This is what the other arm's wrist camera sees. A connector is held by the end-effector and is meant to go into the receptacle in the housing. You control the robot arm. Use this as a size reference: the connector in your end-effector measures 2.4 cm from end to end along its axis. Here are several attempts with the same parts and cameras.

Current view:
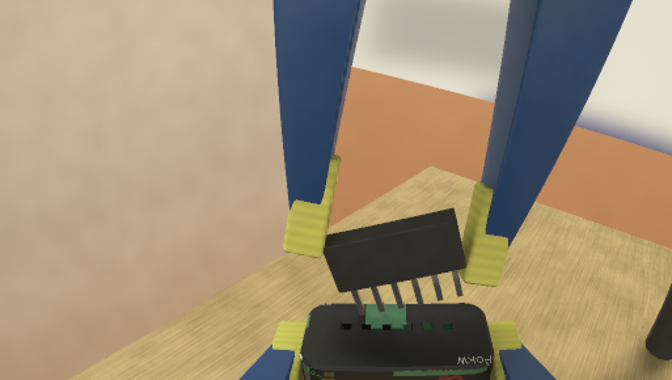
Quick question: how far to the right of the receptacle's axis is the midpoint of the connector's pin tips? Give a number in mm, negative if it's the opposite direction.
3.5

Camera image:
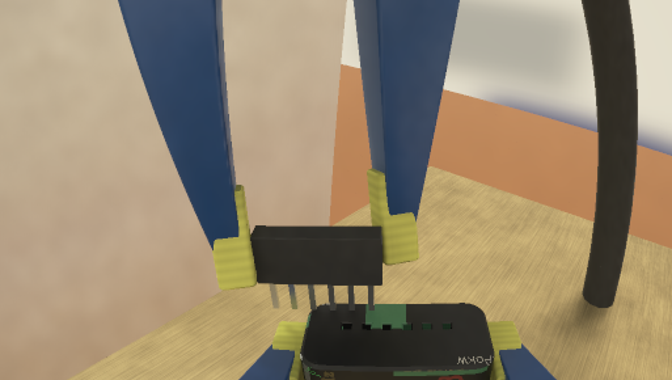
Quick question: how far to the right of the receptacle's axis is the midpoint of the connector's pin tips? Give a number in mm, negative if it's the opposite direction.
-18.6

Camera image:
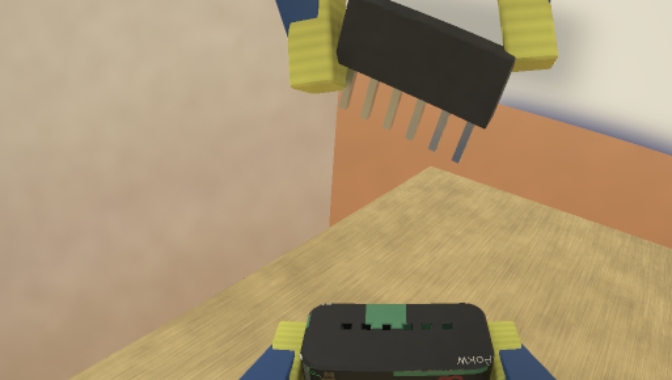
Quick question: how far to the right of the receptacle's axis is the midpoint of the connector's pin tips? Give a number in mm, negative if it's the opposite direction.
0.1

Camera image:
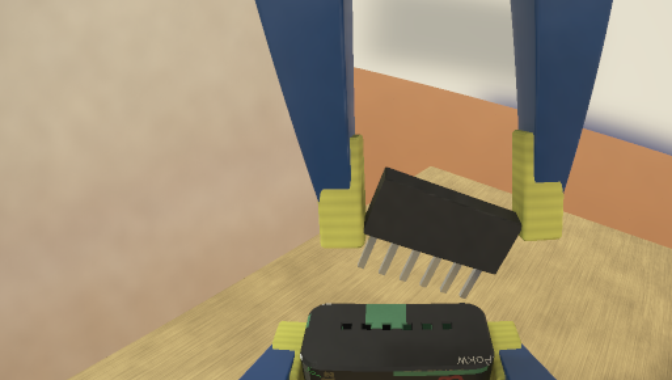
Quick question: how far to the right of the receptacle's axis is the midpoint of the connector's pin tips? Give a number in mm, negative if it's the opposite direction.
3.7

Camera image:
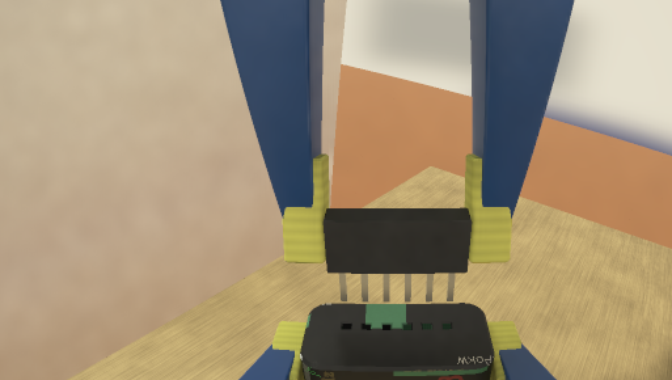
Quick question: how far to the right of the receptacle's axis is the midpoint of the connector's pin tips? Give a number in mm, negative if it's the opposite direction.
0.0

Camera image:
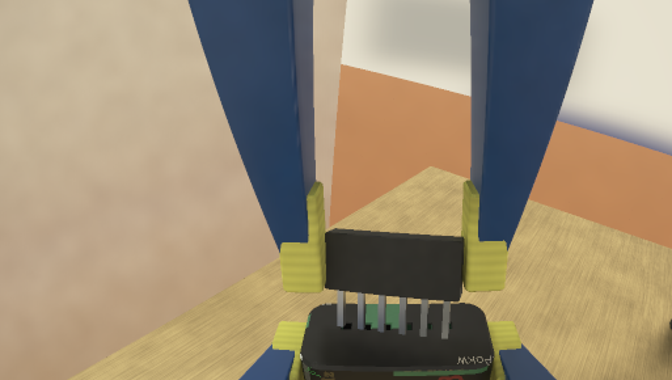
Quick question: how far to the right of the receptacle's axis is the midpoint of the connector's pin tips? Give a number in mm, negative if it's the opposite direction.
-1.2
